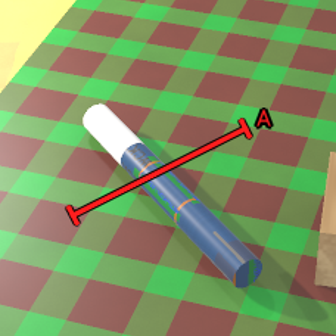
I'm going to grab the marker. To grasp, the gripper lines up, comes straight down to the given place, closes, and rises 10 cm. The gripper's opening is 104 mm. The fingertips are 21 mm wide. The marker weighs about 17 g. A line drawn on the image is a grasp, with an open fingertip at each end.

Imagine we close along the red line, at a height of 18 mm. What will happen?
The fingers miss it, and close on air.
